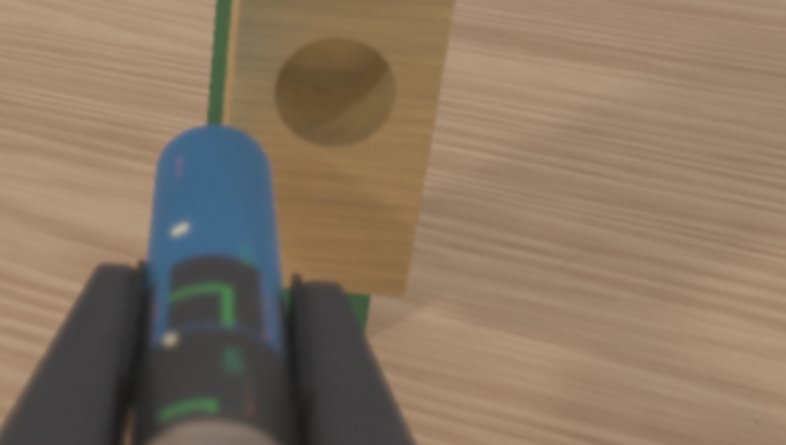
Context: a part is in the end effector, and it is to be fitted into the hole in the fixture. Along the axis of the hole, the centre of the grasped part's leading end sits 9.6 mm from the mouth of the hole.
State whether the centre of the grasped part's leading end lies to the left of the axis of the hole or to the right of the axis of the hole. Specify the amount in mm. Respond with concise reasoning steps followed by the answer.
Leading end at (213, 174), hole at (335, 93)
Gap along the axis ≈ 9.6 mm
Pushed straight in, it lands at (215, 138)
Its miss has a component of 120.8 px to the left
Scale that way ≈ 7.73 px/mm
Offset = 120.8 / 7.73 = 15.6 mm
Answer: left, 15.6 mm

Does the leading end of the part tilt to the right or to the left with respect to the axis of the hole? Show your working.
Leading end at (213, 174)
30 mm back along its center line: (213, 327)
If it were straight, that would be at (202, 326)
The difference has a component of 10.6 px to the right
At about 10.22 px/mm, that's 10.6 / 10.22 = 1.0 mm
Its back end leans asin(1.0 / 30) = 2° that way, so its leading end points to the left
Answer: left

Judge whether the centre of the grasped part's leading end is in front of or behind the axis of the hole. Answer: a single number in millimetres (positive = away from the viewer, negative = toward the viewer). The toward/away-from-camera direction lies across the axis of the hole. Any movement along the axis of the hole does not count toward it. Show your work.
Leading end at (213, 174), hole at (335, 93)
Gap along the axis ≈ 9.6 mm
Pushed straight in, it lands at (215, 138)
Its miss has a component of 40.6 px away from the viewer
Scale that way ≈ 6.92 px/mm
Offset = 40.6 / 6.92 = 5.9 mm
Answer: 5.9
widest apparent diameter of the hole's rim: 122 px
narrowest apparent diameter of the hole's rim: 109 px
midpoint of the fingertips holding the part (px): (216, 306)
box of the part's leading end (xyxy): [155, 123, 271, 224]
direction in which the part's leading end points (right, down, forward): [0.03, -0.40, 0.92]
